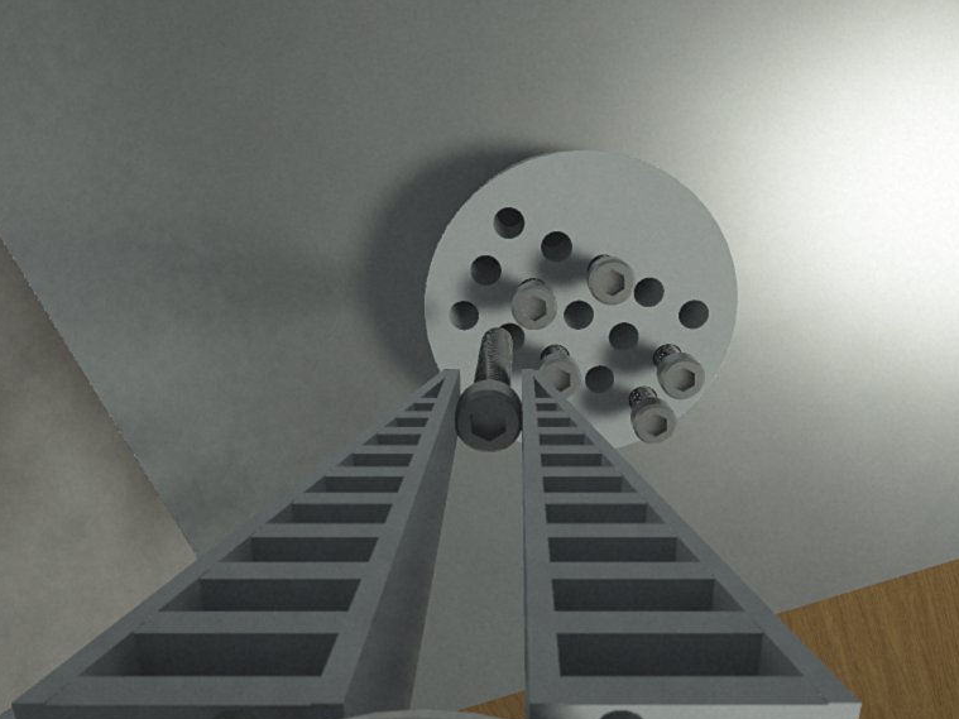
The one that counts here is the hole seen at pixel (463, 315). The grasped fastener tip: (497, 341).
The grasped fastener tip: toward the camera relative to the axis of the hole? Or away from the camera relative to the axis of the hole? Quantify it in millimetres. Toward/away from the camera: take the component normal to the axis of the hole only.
Toward, 4.2 mm

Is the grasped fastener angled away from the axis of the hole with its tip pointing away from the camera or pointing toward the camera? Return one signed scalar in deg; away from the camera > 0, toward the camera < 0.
0
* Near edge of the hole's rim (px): (466, 301)
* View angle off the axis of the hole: 17°
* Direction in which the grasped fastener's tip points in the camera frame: [0.00, -0.26, 0.96]
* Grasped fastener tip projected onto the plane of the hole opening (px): (500, 314)
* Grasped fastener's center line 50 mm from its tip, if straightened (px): (491, 394)
